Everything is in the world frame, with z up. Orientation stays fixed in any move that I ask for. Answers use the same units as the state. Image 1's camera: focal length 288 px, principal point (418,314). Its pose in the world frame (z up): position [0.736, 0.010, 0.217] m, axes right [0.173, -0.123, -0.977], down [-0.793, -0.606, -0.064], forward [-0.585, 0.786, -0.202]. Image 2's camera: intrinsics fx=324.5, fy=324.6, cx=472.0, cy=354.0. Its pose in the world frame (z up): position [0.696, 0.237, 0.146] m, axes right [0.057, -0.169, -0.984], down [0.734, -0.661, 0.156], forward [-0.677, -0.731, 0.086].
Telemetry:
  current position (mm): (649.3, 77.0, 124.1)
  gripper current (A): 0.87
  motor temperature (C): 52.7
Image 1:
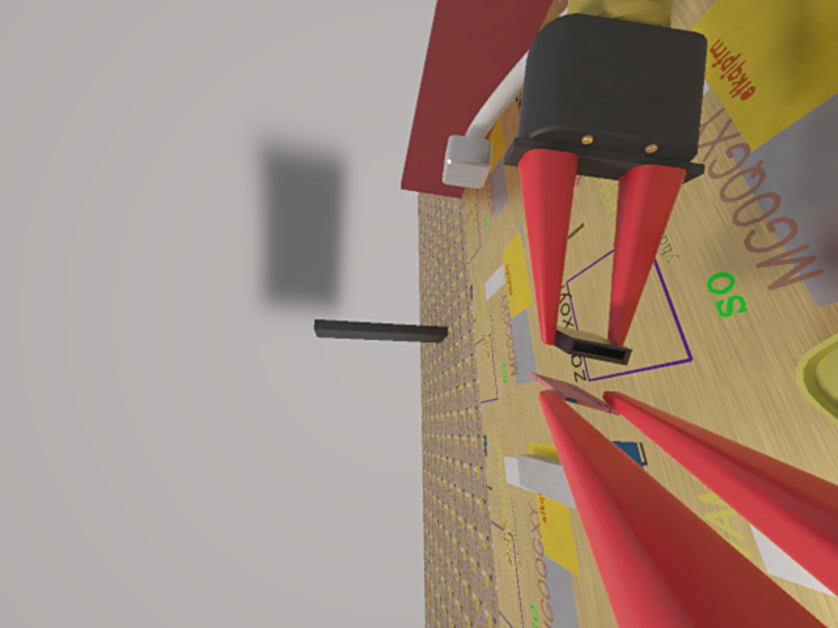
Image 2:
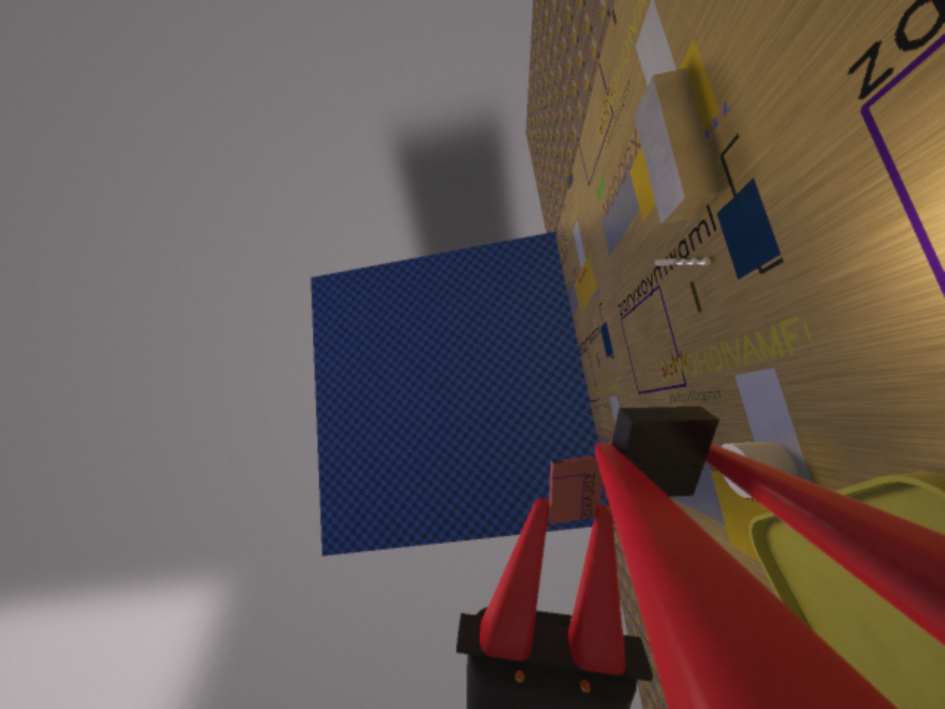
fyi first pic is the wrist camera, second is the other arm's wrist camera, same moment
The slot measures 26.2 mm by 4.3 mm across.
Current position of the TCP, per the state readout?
(649.3, 77.0, 124.1)

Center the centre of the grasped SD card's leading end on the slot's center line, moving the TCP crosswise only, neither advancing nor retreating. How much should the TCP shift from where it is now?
(17.0, 3.7, -21.3)
